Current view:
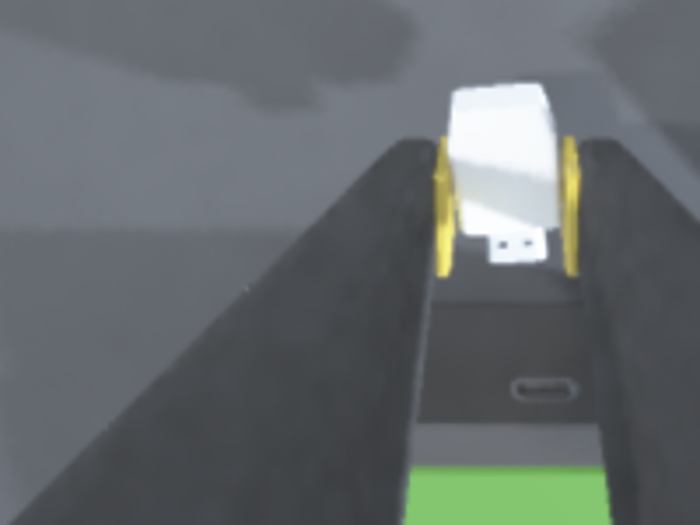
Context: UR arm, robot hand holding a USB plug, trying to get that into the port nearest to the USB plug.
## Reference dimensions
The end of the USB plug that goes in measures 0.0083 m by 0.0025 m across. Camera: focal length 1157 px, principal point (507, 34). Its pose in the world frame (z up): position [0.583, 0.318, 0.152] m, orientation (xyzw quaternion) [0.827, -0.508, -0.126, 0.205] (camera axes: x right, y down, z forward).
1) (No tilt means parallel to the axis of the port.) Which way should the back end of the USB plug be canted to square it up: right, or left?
It should be canted right.
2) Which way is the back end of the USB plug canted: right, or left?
It's canted left.
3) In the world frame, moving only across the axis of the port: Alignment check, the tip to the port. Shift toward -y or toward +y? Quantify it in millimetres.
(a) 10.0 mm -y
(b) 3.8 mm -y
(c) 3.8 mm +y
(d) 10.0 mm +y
b
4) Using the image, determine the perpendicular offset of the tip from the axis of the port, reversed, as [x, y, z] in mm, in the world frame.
[1.9, -3.8, -0.1]
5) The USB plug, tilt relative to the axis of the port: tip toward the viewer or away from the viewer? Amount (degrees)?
0 deg
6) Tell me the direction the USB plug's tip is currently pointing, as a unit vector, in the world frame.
[-0.84, -0.54, 0.00]
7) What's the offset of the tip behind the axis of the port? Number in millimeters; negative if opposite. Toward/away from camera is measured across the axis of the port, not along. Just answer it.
-0.2
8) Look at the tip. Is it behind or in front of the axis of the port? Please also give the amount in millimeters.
0.2 mm in front
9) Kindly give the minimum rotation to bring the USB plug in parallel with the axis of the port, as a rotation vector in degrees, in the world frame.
[0, 0, -6]
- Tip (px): (517, 257)
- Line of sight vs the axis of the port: 45 deg
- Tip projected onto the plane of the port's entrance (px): (516, 389)
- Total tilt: 6 deg
